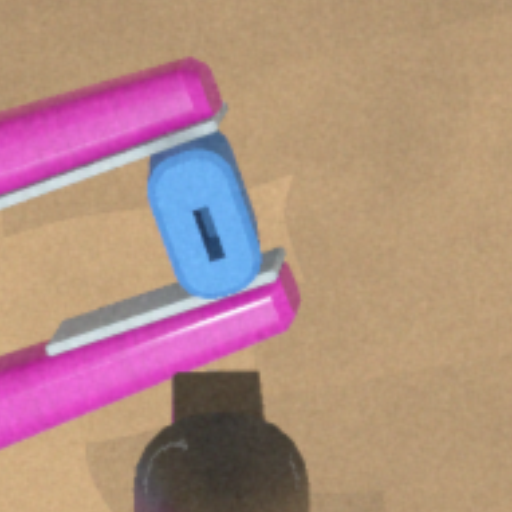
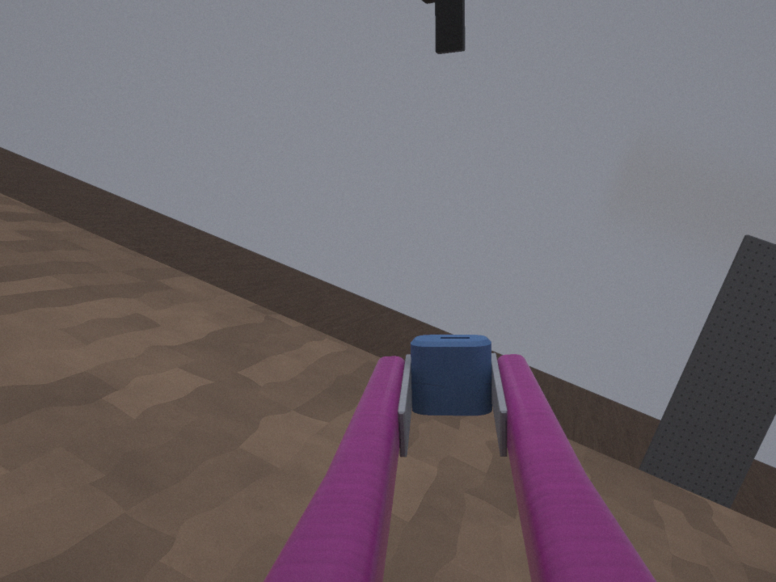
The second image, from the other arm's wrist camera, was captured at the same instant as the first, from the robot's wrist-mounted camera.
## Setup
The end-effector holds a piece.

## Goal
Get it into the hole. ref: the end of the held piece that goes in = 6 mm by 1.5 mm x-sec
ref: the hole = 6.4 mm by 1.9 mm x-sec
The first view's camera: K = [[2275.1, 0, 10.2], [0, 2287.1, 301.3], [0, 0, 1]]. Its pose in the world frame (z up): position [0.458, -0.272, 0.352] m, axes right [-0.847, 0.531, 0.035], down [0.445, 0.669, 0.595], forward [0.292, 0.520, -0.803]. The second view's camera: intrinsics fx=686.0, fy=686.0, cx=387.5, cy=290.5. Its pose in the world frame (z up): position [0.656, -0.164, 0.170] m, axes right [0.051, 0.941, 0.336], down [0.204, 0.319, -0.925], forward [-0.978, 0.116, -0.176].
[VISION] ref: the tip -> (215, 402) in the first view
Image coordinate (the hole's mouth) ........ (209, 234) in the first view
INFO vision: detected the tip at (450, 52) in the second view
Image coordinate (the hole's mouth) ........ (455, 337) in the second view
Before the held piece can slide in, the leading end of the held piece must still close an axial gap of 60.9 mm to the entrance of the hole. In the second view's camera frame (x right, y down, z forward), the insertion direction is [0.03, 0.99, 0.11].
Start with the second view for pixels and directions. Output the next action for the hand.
Turn the piece 17.2° counterclockwise, as seen from its tail end. Then slide it straight in.
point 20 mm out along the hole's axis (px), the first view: (211, 280)
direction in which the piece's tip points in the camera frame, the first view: [0.07, -0.28, 0.96]
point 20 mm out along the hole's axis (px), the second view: (453, 246)
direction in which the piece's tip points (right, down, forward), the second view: [0.02, 0.99, 0.11]
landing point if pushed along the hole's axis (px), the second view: (455, 337)
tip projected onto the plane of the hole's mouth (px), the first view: (208, 234)
